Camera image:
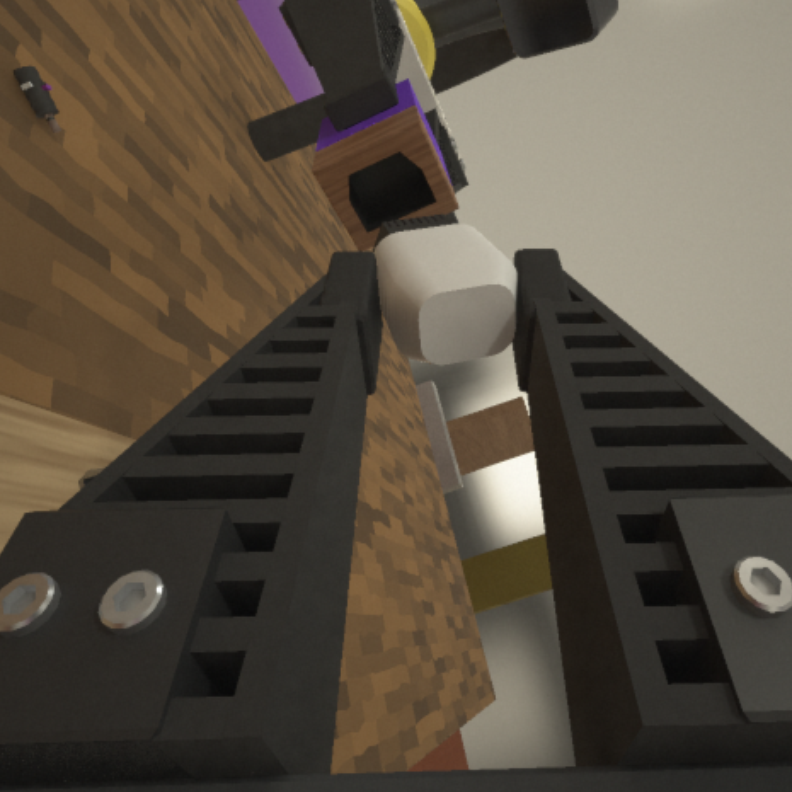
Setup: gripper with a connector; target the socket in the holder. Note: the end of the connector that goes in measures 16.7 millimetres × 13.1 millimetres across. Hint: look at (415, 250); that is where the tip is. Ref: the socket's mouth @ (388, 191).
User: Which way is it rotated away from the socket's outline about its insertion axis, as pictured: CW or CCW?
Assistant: CW
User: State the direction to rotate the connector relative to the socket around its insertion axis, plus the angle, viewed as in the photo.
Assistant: counterclockwise, 21.3°
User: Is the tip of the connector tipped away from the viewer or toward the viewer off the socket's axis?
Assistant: Away
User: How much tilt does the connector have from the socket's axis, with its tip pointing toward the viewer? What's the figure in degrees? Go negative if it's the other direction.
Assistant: -7.7
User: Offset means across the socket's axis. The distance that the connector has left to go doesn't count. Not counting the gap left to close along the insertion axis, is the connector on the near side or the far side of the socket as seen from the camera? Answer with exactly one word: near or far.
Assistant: far
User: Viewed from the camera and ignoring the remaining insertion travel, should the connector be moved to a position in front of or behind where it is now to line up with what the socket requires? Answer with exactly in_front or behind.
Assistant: in_front
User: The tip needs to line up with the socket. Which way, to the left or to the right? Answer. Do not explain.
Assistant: Left
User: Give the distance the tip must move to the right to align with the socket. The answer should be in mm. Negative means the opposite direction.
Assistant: -4.0
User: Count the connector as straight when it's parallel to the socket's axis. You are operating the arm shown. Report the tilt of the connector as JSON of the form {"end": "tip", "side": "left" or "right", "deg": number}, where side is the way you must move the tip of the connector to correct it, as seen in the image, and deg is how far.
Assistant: {"end": "tip", "side": "right", "deg": 9.6}
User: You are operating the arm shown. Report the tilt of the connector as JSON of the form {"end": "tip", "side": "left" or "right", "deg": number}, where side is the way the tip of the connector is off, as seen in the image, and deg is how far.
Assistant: {"end": "tip", "side": "left", "deg": 9.6}
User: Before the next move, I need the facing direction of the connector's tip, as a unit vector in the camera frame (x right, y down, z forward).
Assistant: [-0.28, -0.43, 0.86]
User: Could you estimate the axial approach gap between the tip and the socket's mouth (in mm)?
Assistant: 20.0 mm
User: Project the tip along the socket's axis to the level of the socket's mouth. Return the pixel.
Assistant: (409, 208)
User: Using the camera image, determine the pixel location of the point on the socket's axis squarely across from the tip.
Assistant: (392, 231)
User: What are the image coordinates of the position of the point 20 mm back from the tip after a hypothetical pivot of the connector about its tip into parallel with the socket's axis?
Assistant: (424, 306)
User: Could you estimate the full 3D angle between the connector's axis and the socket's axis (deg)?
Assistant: 12.3 degrees
